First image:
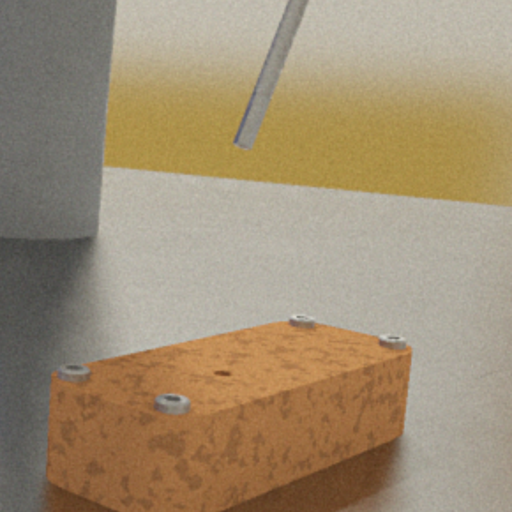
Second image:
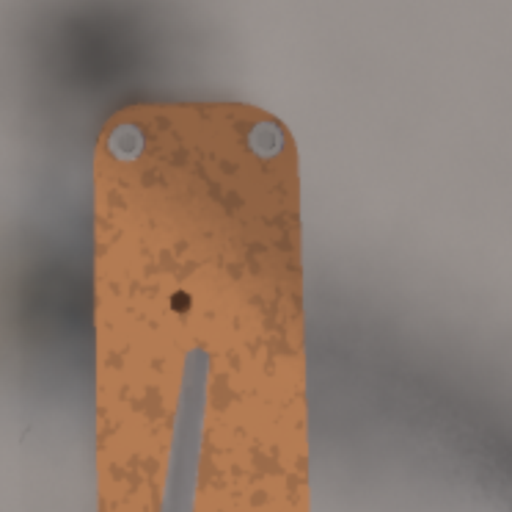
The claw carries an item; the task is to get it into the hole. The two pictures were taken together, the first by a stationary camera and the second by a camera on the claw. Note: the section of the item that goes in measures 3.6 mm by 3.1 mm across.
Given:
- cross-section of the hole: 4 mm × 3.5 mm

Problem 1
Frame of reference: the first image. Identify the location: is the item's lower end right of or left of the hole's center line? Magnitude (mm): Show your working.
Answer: Tip at (241, 147), hole at (222, 373)
Gap along the axis ≈ 42.9 mm
Pushed straight in, it lands at (223, 373)
Its miss has a component of 0.5 px right
Scale that way ≈ 5.3 px/mm
Offset = 0.5 / 5.3 = 0.1 mm
Final answer: right, 0.1 mm
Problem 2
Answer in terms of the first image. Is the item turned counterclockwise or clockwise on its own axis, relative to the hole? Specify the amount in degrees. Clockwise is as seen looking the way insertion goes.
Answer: Can't tell exactly from this view: probably between 15° clockwise and 13° counterclockwise. I'd look again from closer, or from another side.
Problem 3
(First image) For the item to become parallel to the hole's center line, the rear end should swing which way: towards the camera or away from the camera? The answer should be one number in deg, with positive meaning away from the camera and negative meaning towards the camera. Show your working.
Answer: If it were straight, the item would be seen about 87° from end-on
It's seen about 96° from end-on
Its rear end leans 96 - 87 = 9° away from the camera, so its tip points towards the camera
Final answer: -9
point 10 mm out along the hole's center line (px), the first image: (226, 322)
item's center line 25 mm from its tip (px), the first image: (291, 19)
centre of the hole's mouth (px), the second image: (180, 302)
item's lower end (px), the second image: (197, 358)
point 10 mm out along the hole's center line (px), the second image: (184, 313)
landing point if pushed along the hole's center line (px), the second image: (180, 303)
